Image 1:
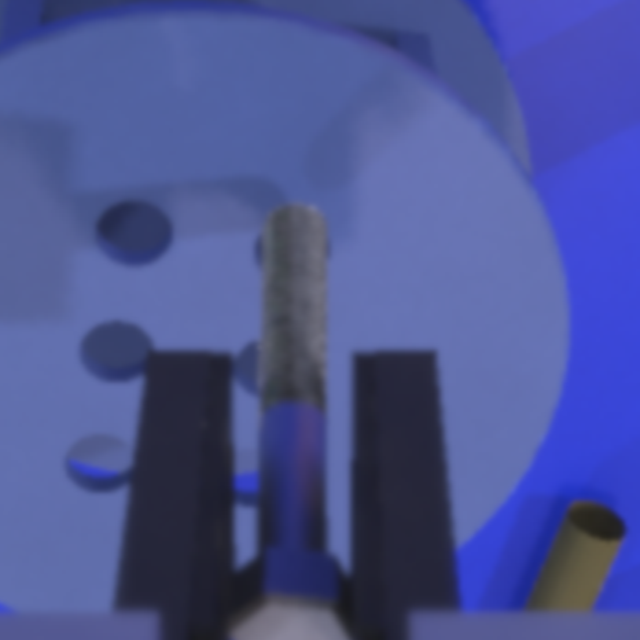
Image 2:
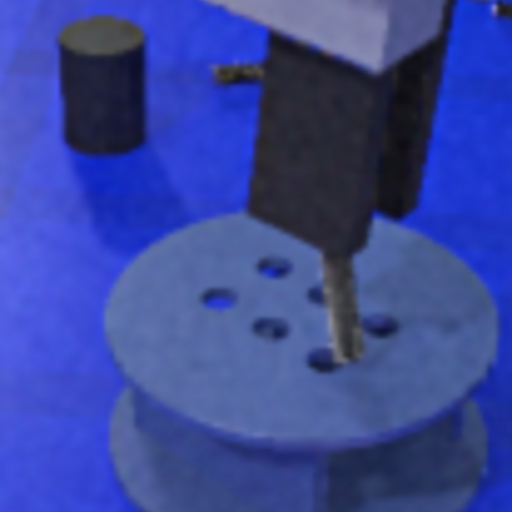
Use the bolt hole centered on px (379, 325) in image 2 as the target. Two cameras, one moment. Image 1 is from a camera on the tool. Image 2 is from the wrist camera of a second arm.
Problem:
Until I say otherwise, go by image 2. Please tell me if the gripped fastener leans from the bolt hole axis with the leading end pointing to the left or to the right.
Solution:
right

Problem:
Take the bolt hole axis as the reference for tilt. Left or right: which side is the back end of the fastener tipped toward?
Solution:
Left

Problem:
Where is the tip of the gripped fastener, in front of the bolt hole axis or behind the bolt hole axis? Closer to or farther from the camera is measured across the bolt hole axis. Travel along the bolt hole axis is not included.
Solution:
in front

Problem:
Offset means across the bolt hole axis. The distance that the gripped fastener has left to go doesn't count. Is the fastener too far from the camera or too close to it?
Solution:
Too close to the camera, by 11.9 mm.

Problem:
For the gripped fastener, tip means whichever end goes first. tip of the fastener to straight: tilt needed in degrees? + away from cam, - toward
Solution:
+9°
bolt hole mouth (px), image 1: [134, 233]
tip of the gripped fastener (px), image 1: [295, 224]
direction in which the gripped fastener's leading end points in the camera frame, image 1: [0.00, -0.67, 0.74]
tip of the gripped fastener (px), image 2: [349, 355]
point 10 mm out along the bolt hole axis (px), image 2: [383, 272]
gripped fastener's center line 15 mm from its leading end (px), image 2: [336, 264]
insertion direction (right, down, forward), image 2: [-0.01, 0.84, 0.54]
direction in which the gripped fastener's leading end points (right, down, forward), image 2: [0.14, 0.91, 0.39]
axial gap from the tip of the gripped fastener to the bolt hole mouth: 2.8 mm
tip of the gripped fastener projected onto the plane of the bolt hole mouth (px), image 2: [348, 370]
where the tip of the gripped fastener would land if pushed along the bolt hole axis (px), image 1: [293, 205]
